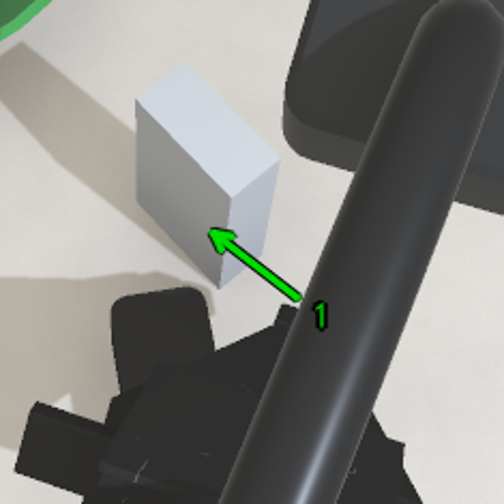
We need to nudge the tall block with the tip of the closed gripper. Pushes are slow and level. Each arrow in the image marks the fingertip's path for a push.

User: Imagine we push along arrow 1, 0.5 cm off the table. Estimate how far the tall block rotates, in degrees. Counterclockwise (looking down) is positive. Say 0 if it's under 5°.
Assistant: 0
